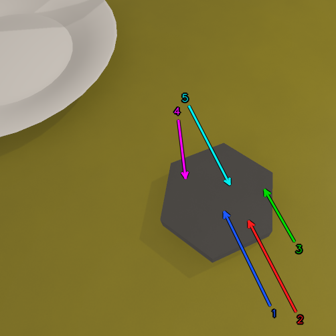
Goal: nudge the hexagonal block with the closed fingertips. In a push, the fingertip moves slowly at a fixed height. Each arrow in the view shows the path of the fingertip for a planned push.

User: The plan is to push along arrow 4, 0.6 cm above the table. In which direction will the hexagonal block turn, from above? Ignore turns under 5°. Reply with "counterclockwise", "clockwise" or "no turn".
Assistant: counterclockwise
